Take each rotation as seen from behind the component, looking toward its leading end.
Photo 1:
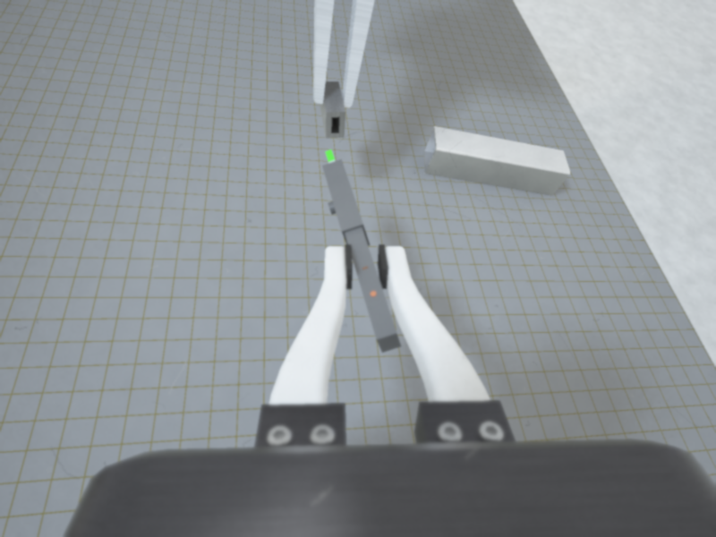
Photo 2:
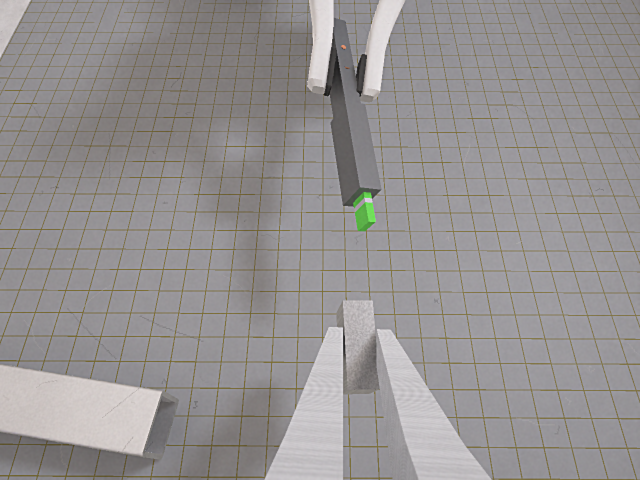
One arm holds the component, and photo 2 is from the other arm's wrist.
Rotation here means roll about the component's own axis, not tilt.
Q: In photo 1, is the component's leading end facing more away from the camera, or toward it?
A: Away
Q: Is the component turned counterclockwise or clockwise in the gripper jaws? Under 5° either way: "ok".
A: Counterclockwise
